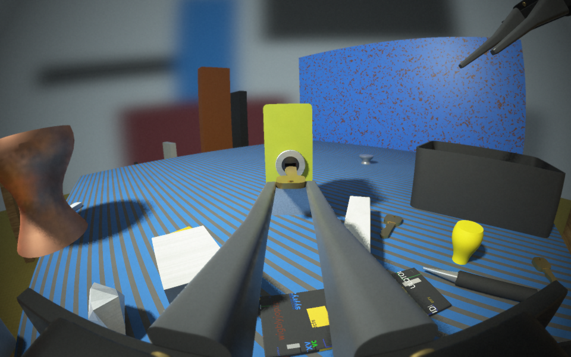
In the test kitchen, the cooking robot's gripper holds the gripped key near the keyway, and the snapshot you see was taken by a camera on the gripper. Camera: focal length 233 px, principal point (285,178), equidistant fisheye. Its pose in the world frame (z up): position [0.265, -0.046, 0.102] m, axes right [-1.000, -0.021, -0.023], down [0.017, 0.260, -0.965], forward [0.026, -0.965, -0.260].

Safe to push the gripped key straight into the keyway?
Yes. It's lined up and straight, so slide it straight in.

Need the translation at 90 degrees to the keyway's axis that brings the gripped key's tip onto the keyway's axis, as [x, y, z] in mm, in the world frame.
[0.1, 0.0, 0.0]

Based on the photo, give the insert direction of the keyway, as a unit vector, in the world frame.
[0.00, -1.00, 0.00]

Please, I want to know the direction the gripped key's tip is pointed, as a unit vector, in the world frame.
[0.00, -1.00, 0.00]

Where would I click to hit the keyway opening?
(290,165)

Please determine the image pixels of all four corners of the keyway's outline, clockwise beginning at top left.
(284,163), (296,163), (296,166), (284,167)

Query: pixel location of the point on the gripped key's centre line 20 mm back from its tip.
(290,173)

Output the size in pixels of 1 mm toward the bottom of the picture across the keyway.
1.2

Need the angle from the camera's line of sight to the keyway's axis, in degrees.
11.8

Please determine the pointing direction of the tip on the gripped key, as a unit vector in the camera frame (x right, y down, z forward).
[0.02, -0.26, 0.97]

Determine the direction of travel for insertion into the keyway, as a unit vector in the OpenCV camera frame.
[0.02, -0.26, 0.97]

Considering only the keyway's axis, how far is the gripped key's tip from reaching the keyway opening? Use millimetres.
Unclear when looking along the axis: about 0 to 20 mm. A side view would help.

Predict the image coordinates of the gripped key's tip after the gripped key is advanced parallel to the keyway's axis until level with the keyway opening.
(290,165)
